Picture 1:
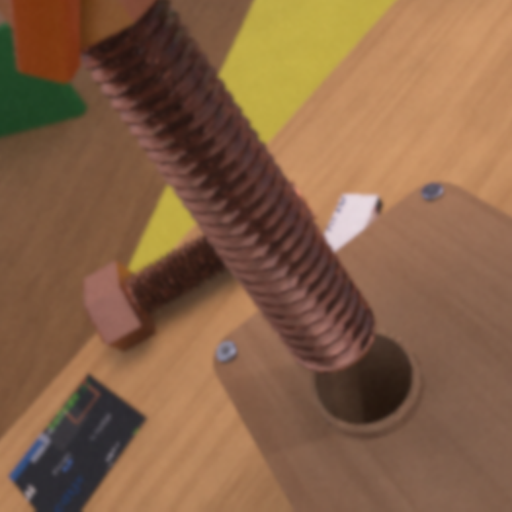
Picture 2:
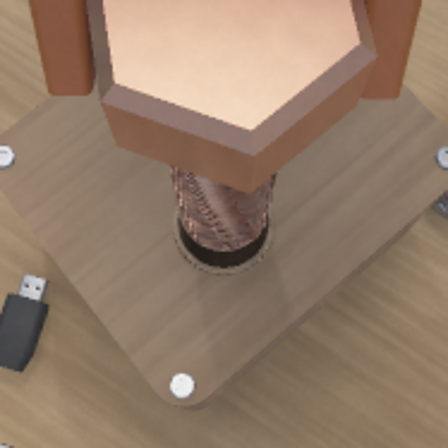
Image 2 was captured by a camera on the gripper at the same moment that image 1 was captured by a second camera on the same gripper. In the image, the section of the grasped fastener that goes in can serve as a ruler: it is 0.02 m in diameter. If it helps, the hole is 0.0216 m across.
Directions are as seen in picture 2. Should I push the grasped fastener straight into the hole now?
Yes. It's lined up and straight, so slide it straight in.
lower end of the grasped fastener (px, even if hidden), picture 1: (332,332)
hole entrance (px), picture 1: (362,376)
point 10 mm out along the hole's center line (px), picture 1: (341,346)
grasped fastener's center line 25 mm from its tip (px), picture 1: (275,250)
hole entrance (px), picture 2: (223,221)
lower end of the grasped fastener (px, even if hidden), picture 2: (223,208)
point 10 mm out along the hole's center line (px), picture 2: (223,212)
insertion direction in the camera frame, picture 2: [0.01, 0.33, 0.94]
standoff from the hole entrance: 14.4 mm
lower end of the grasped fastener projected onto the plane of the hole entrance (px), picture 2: (223,221)
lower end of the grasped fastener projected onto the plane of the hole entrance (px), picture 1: (362,376)
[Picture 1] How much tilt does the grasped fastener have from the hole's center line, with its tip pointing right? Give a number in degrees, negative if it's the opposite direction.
0
